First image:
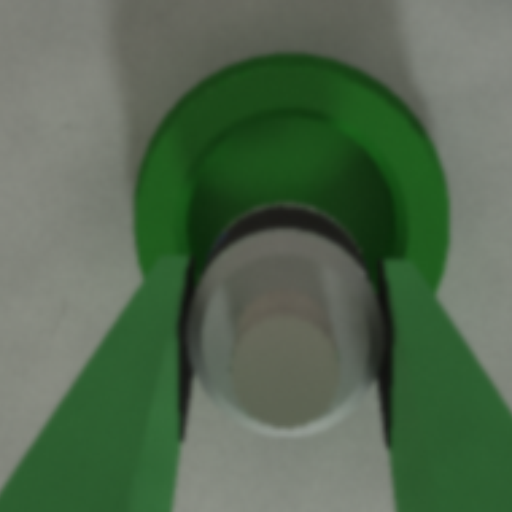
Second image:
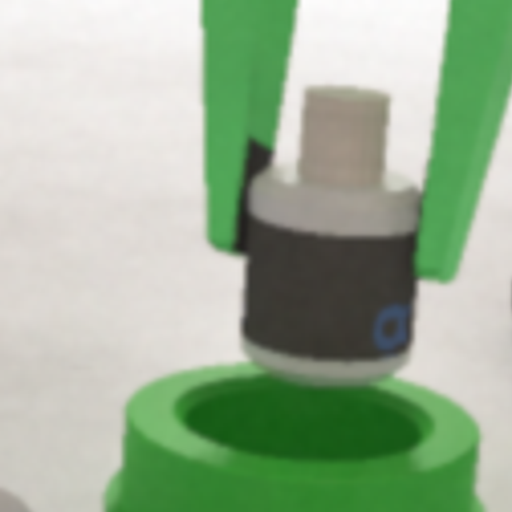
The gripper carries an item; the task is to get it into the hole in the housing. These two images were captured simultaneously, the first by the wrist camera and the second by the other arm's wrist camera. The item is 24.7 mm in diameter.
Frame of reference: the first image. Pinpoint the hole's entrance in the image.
(290, 225)
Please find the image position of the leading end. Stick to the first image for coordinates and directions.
(285, 284)
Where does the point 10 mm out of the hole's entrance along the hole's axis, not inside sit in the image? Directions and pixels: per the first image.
(290, 238)
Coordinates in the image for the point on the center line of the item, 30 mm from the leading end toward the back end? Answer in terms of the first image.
(285, 346)
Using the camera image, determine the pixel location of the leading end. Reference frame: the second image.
(324, 363)
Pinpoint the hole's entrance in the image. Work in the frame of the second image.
(304, 415)
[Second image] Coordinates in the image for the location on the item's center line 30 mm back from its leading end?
(341, 158)
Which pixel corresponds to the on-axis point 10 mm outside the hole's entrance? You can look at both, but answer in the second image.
(310, 346)
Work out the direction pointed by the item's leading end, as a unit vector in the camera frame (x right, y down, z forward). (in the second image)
[-0.09, 0.98, 0.19]
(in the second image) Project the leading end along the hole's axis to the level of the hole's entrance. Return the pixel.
(321, 399)
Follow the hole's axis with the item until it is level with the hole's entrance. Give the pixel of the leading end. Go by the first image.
(285, 276)
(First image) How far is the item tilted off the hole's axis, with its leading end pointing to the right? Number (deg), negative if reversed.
-0.1
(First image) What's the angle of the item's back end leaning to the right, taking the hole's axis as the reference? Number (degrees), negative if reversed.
0.1
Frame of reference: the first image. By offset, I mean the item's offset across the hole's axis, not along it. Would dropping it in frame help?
No
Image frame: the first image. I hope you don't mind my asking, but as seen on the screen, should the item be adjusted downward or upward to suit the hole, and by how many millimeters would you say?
Upward, 7.7 mm
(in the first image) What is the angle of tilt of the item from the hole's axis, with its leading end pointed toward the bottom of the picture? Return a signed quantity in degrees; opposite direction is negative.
-0.3
